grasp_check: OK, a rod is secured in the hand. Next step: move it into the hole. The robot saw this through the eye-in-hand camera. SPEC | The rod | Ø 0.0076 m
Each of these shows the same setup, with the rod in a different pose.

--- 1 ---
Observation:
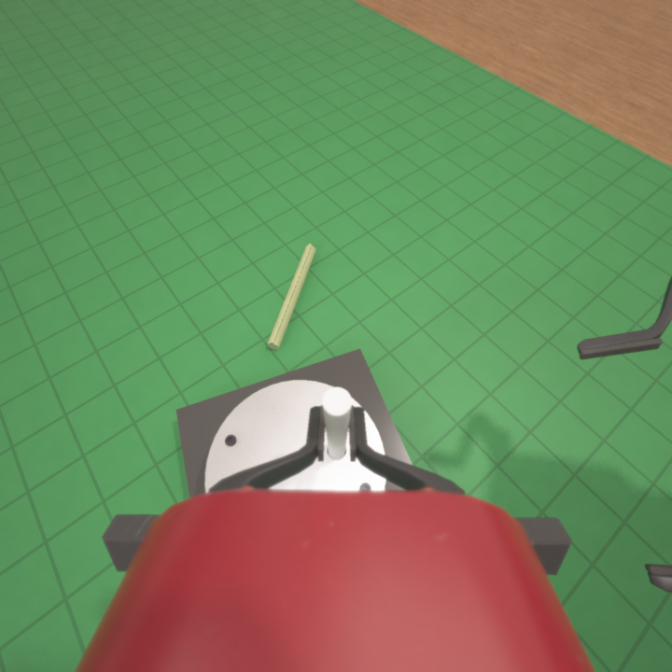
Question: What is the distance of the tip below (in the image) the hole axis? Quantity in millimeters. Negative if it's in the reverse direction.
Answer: -0.3
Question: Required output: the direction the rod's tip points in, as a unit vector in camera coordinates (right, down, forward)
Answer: [0.00, 0.48, 0.88]

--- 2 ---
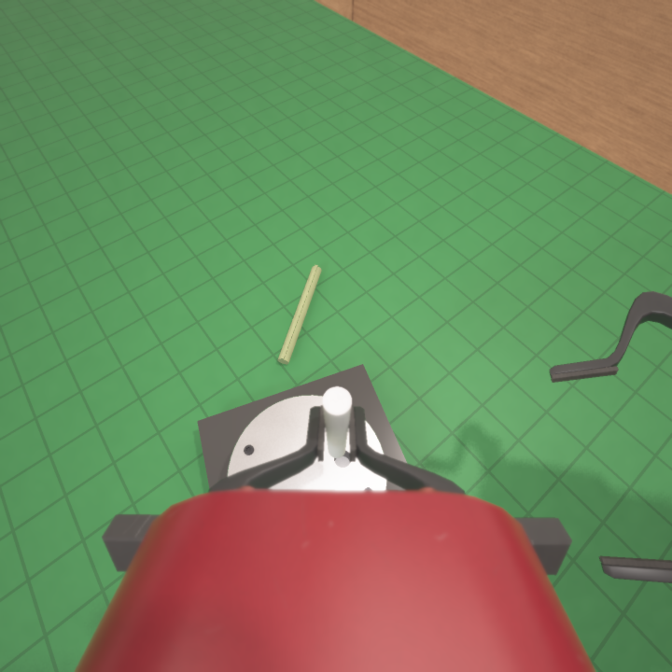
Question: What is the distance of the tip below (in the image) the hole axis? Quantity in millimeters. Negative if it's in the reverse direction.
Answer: 0.1
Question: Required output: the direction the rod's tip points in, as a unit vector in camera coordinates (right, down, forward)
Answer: [0.00, 0.48, 0.88]

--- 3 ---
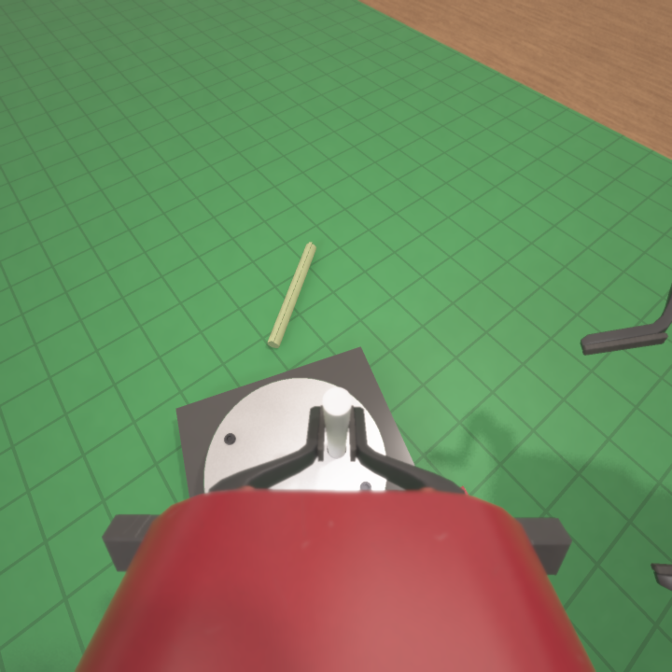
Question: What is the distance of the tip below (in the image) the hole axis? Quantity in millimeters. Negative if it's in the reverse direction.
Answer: 0.0
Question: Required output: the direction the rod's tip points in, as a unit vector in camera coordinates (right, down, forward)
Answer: [0.00, 0.48, 0.88]

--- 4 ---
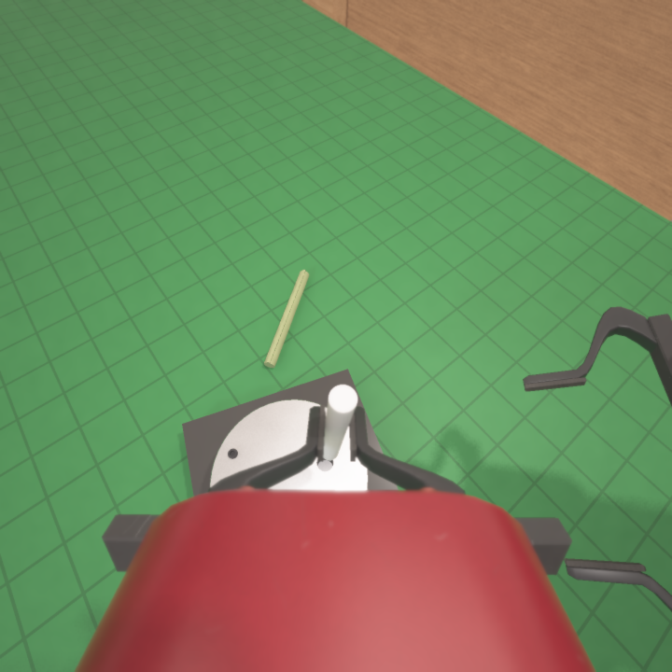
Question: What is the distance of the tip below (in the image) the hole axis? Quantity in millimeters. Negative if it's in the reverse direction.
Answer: -0.1
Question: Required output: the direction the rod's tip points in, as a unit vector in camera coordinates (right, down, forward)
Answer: [-0.07, 0.50, 0.86]
